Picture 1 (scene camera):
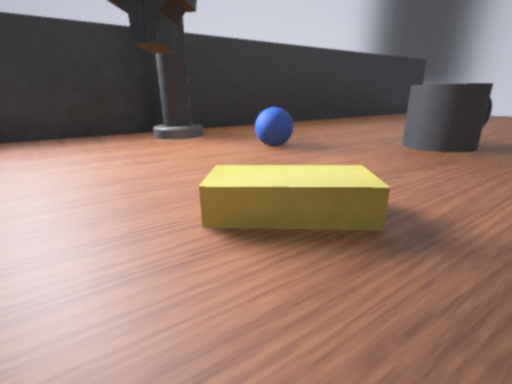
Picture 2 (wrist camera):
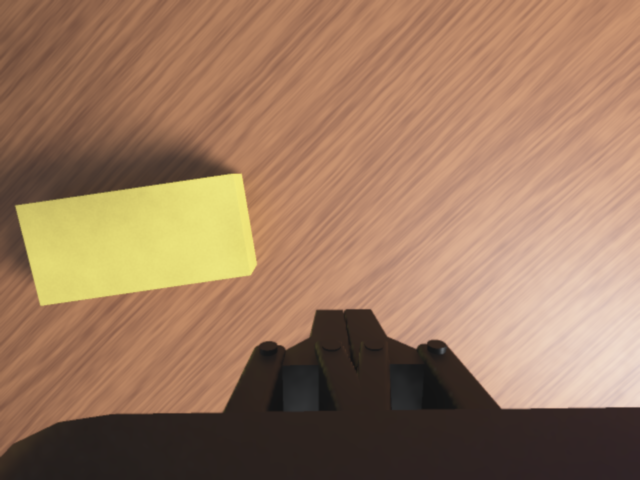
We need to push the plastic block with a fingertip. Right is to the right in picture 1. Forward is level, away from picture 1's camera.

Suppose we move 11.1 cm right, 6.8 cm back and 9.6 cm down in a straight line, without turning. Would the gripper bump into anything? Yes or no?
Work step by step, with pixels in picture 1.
Path of the gripper's tip: (155, 48) to (342, 224)
Height above the table: 10.1 cm to 0.5 cm
After 12.7 cm, a finger hits the plastic block at (295, 176).
Answer: Yes
